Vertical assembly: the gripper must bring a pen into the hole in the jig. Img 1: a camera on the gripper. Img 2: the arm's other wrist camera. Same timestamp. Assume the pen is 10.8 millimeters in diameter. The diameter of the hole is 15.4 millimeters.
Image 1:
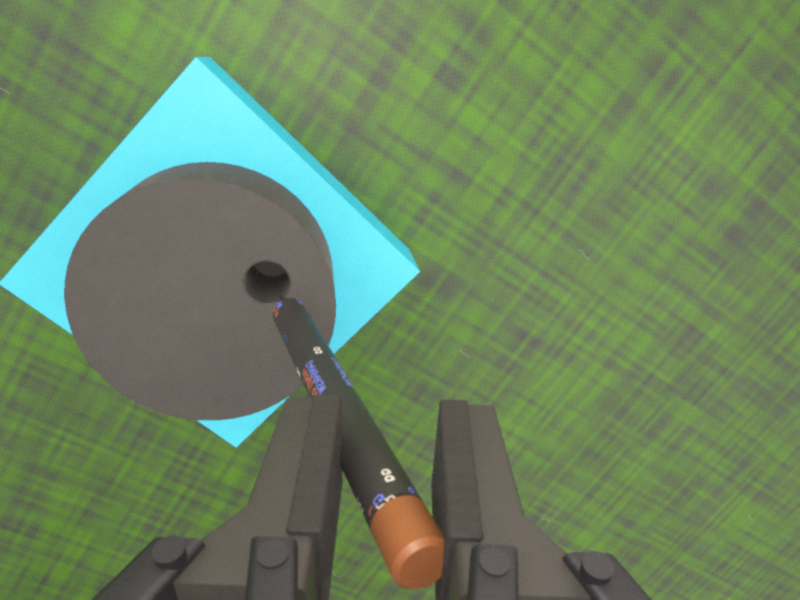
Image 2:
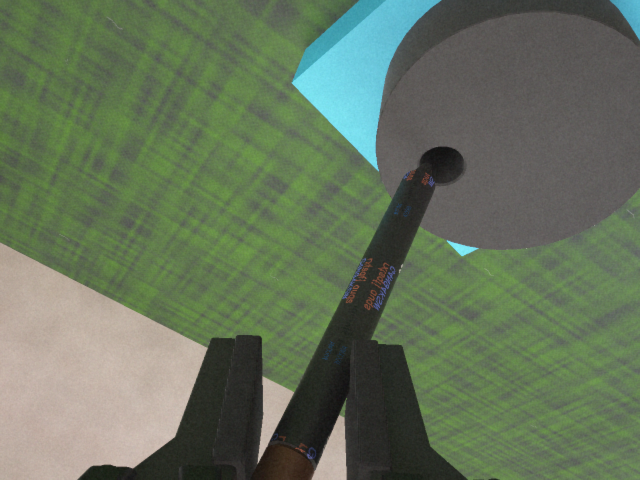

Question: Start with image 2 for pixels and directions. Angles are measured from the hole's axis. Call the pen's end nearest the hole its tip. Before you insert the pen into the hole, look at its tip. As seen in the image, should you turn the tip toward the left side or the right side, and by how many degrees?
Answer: The left side, 13 degrees

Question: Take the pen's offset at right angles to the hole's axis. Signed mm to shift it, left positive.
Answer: -4.1 mm

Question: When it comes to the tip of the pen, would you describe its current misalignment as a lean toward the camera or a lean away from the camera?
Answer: Away

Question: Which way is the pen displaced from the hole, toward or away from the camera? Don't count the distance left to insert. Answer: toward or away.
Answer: toward

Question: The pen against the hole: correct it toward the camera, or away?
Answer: away
